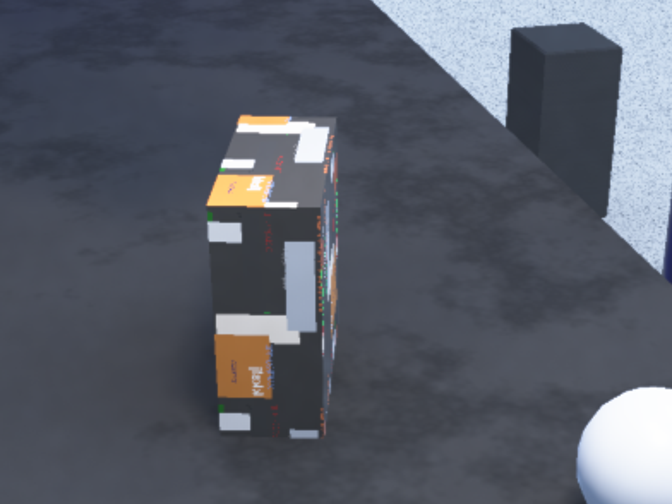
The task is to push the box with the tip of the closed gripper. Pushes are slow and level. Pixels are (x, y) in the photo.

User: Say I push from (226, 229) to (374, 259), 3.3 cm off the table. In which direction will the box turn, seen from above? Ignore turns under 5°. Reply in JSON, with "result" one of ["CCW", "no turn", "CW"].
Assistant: {"result": "CW"}

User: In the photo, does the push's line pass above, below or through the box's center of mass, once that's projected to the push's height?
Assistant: Above it

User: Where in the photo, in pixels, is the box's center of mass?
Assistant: (280, 271)

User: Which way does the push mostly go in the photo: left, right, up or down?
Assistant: right
